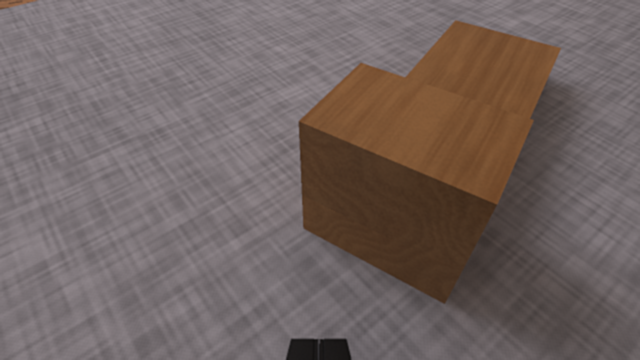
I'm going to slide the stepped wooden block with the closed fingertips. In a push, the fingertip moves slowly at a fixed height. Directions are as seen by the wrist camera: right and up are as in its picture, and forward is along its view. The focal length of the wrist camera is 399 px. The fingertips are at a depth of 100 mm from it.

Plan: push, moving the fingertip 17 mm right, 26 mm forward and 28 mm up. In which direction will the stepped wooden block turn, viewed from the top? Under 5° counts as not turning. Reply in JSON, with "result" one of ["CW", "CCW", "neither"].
{"result": "neither"}
